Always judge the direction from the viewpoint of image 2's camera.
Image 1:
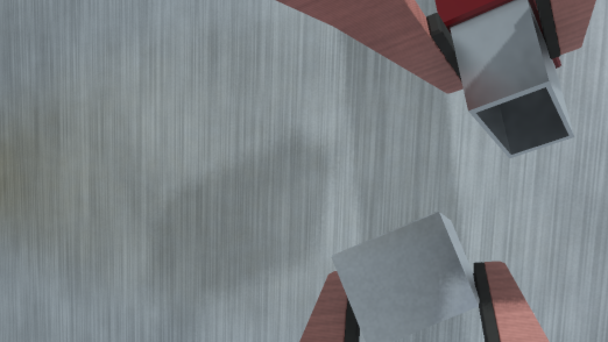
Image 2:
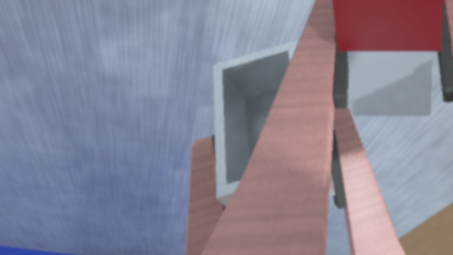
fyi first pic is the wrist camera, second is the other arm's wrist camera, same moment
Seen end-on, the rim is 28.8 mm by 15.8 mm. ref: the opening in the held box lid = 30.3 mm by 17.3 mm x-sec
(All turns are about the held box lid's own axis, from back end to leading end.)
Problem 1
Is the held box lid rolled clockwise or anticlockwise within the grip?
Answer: Clockwise

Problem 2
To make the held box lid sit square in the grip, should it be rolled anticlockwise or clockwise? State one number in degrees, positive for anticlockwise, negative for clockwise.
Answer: 8
